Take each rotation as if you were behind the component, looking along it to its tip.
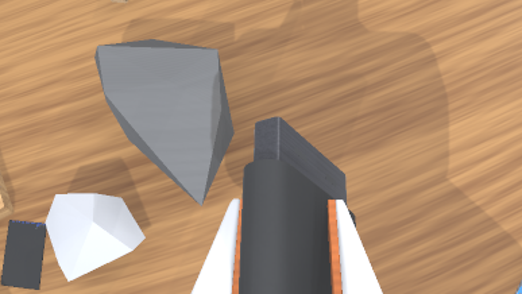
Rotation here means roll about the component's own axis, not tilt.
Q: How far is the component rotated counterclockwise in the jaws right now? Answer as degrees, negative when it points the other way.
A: 29
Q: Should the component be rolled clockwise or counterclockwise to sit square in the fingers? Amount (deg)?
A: 29° clockwise
